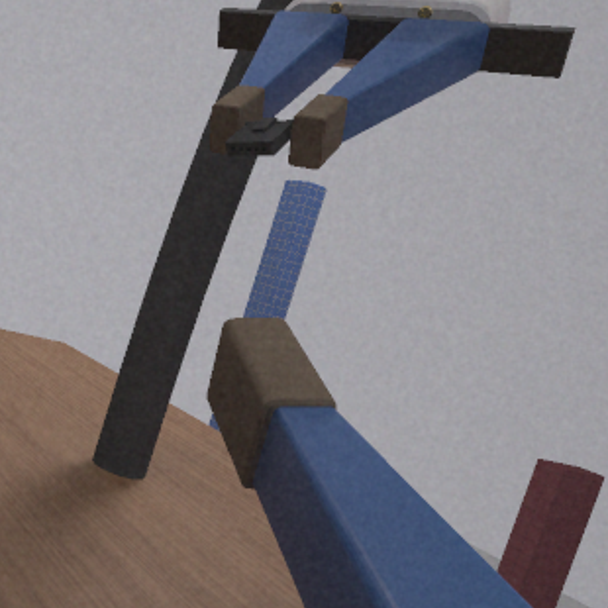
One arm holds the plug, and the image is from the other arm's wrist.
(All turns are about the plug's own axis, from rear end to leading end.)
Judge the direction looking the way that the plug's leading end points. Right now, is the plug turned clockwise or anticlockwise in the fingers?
Clockwise
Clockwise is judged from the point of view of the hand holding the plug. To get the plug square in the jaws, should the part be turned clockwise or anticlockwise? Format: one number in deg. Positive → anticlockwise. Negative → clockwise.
10
